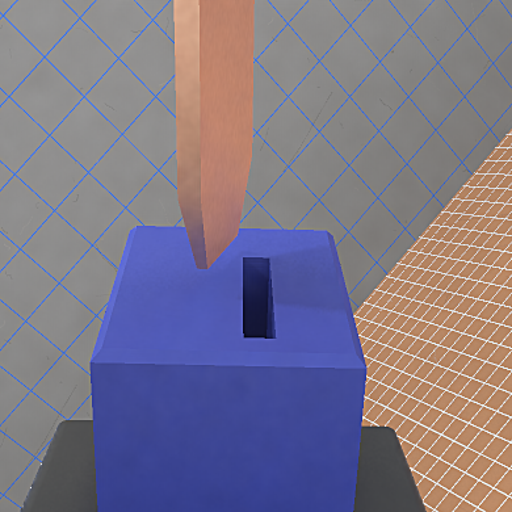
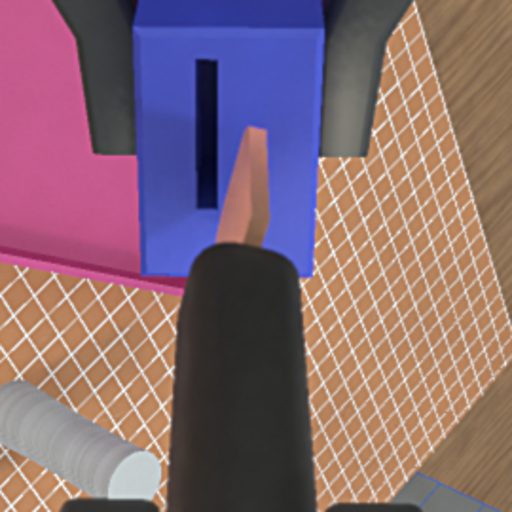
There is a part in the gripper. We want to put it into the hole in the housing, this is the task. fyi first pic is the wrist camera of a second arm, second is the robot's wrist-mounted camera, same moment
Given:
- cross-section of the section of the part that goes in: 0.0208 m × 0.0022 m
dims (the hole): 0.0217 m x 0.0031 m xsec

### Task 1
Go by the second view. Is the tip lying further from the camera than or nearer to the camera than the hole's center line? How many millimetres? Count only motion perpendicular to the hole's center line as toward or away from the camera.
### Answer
3.6 mm further
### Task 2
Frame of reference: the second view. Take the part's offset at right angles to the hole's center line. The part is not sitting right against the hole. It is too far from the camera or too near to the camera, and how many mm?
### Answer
Too far from the camera, by 3.6 mm.
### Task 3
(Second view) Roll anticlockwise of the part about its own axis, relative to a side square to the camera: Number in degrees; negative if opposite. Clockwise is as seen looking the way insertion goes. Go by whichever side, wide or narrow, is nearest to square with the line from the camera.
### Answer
-15
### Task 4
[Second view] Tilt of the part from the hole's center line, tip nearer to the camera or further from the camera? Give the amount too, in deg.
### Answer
3° nearer
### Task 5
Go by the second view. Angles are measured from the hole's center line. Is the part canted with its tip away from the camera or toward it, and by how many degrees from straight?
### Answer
Tip toward the camera, 3°
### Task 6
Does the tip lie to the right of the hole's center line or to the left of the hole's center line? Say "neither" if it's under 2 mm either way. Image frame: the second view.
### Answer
right
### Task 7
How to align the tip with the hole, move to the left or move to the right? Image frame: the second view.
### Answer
left
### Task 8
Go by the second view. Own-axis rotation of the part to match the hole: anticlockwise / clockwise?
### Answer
anticlockwise
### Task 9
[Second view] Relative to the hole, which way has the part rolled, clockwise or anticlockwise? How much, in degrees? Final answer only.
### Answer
14° clockwise
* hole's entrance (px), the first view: [257, 294]
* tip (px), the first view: [218, 250]
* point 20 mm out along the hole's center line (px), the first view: [264, 95]
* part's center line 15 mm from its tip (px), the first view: [218, 104]
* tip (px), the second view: [237, 172]
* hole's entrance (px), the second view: [206, 136]
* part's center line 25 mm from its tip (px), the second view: [237, 264]
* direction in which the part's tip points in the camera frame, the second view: [0.01, -0.60, 0.80]
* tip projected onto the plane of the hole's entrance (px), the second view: [237, 163]
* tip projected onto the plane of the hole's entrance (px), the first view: [217, 279]
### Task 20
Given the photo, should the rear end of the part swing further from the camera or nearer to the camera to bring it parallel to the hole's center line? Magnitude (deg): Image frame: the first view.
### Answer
3° nearer
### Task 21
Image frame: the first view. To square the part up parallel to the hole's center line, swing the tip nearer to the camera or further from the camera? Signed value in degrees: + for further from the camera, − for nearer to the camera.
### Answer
3
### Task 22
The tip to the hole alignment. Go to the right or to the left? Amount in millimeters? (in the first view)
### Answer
4.2 mm right
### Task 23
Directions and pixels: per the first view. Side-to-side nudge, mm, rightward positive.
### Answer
4.2 mm
